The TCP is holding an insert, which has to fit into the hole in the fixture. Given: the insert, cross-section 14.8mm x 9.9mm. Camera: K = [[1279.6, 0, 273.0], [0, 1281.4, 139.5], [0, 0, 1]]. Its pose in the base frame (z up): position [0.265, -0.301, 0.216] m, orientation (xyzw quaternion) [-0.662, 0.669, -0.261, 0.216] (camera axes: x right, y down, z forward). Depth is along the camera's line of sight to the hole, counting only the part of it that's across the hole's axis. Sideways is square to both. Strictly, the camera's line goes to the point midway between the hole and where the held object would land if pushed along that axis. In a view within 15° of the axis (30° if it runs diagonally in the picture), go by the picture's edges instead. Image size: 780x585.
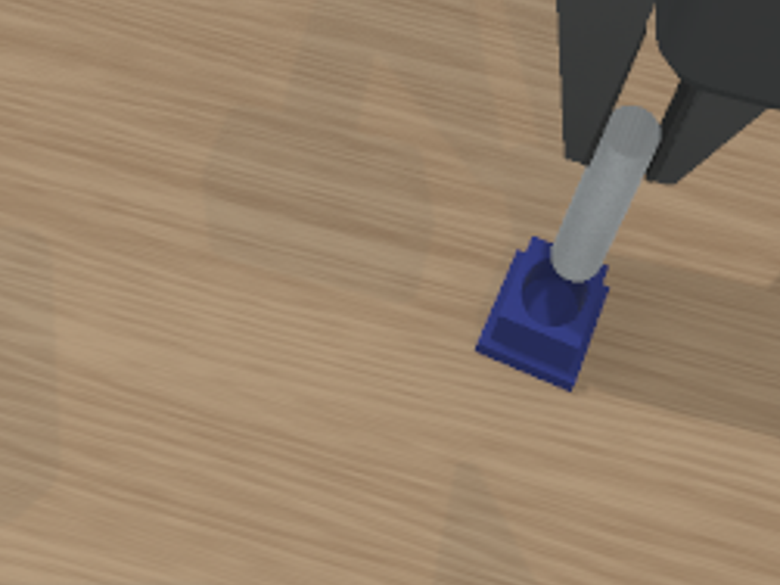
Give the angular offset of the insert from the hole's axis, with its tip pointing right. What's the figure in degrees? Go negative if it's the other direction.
-1
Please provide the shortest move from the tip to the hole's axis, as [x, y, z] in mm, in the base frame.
[-6.2, 4.8, 0.0]
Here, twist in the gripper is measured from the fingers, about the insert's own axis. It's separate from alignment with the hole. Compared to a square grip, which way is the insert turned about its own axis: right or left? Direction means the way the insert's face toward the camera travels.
Left
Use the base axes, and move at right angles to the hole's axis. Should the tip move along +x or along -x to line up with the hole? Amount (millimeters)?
-x, 6 mm
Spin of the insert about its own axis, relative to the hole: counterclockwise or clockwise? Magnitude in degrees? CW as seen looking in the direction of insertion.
0°
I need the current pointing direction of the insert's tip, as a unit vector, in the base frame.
[-0.13, 0.09, -0.99]
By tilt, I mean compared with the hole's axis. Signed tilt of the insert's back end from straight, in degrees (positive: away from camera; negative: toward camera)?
+9°
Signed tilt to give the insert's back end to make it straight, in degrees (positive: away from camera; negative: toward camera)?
-9°
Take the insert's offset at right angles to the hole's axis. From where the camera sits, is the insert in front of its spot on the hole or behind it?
behind
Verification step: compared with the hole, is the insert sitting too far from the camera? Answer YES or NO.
YES
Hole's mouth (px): [554, 290]
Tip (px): [577, 254]
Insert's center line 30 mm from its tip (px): [627, 142]
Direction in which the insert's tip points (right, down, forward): [-0.14, 0.72, 0.68]
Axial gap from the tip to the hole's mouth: 3 mm
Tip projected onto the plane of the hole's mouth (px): [573, 263]
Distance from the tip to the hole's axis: 8 mm
